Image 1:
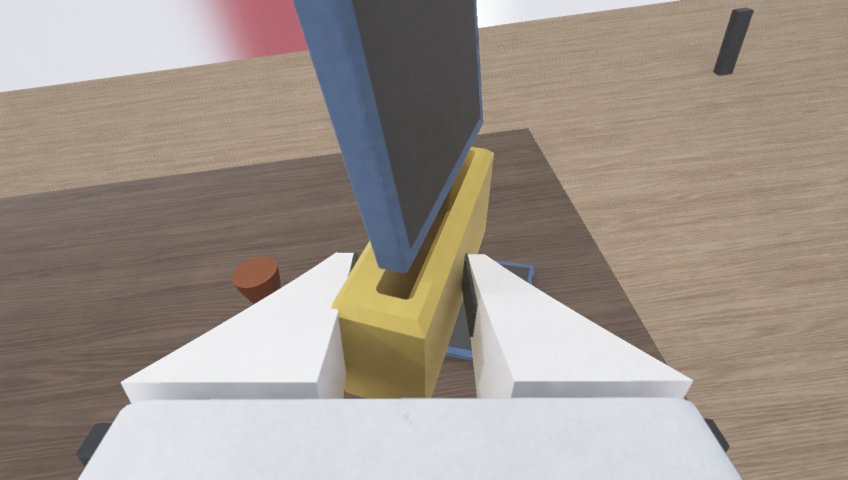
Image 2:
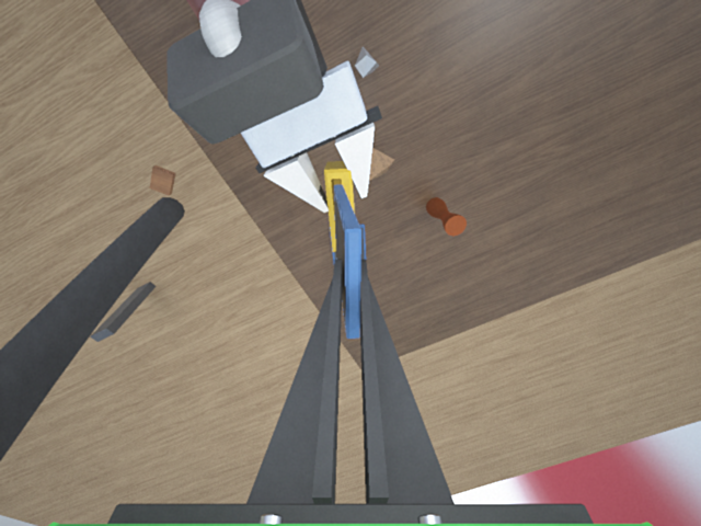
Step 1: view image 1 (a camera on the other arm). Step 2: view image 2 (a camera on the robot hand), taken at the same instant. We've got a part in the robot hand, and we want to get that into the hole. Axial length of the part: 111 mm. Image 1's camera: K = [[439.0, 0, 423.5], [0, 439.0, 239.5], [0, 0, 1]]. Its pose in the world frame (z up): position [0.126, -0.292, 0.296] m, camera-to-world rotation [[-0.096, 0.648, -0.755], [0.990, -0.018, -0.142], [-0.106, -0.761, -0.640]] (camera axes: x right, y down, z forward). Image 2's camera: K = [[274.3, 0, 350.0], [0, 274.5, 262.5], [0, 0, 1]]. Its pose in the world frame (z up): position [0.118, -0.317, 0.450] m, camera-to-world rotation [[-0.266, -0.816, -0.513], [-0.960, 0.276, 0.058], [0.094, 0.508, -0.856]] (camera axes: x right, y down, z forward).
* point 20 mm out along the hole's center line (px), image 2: (338, 225)

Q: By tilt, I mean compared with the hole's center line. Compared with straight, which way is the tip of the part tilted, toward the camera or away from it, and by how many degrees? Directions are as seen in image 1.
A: Away from the camera, 3°

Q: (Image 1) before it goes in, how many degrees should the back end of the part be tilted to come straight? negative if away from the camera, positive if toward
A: -3°
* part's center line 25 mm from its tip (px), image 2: (341, 231)

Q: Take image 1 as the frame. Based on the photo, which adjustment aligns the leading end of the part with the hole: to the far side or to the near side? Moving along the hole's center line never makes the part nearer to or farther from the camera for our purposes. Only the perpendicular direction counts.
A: near side

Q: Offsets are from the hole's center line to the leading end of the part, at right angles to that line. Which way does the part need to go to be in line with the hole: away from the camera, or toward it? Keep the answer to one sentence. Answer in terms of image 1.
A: It needs to go toward the camera.
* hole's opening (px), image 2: (339, 216)
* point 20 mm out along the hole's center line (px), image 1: (435, 139)
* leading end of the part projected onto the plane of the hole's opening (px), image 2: (339, 220)

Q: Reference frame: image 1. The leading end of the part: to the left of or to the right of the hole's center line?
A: right

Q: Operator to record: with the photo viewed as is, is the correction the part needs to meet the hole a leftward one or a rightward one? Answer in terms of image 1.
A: Leftward
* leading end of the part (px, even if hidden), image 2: (339, 222)
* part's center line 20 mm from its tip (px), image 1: (429, 118)

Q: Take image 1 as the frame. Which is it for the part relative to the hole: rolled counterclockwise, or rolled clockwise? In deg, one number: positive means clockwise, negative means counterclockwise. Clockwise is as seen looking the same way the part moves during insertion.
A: 4

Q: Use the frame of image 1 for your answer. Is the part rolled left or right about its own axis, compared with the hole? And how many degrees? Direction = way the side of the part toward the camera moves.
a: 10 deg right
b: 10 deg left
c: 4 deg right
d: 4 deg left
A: d

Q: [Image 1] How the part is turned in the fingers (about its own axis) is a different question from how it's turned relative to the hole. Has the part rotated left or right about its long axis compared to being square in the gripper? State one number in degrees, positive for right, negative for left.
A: 0
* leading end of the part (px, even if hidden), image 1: (439, 187)

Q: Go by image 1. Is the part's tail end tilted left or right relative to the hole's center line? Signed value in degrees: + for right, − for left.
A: -8

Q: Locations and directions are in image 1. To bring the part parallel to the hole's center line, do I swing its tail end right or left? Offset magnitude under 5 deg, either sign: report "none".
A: right
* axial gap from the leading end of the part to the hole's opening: 4.3 mm
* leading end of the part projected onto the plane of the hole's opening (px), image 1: (439, 200)
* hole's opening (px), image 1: (434, 208)

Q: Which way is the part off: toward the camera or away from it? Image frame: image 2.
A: Away from the camera, 3.6 mm.

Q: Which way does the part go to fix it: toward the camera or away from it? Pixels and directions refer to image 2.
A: Toward the camera, 3.6 mm.
